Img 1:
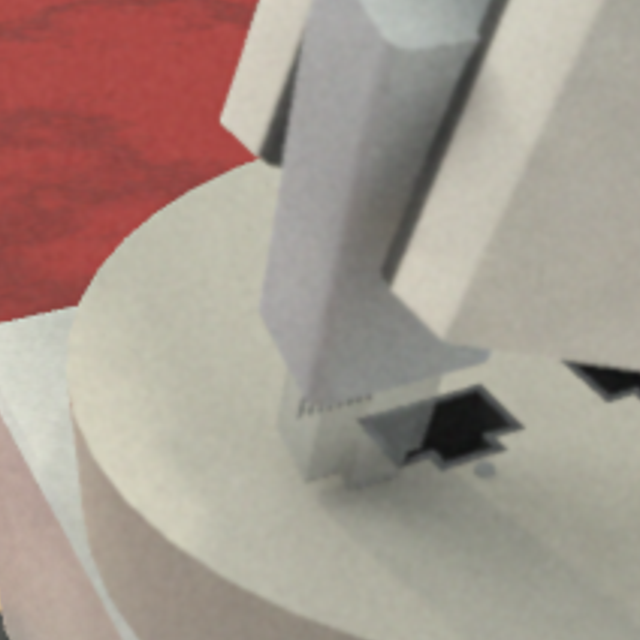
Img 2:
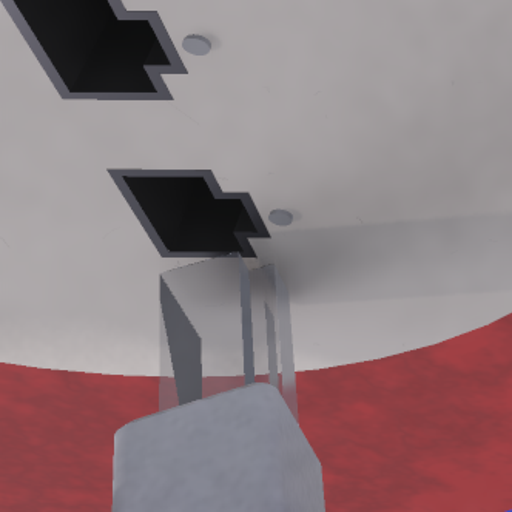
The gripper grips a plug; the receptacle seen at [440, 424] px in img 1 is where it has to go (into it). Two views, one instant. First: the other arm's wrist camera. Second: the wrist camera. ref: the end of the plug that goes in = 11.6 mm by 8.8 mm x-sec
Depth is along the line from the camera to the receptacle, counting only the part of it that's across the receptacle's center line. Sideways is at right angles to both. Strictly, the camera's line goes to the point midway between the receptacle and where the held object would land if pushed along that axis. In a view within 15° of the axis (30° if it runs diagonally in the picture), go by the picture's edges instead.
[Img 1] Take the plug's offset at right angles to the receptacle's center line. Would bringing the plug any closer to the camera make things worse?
Yes
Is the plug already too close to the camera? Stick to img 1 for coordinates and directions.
Yes
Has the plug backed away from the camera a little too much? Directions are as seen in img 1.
No
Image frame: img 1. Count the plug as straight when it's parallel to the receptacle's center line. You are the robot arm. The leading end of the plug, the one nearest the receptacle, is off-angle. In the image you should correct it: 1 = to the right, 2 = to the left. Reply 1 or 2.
1
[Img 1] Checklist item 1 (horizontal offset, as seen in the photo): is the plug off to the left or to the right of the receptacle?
Left
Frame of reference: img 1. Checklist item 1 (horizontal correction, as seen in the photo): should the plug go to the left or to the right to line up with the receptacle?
Right
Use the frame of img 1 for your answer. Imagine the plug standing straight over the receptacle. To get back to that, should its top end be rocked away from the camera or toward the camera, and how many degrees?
Away from the camera, 18 degrees.
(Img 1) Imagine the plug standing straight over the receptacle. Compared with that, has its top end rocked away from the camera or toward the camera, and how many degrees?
Toward the camera, 18 degrees.
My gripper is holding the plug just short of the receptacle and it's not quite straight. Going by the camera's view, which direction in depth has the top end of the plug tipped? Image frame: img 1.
Toward the camera
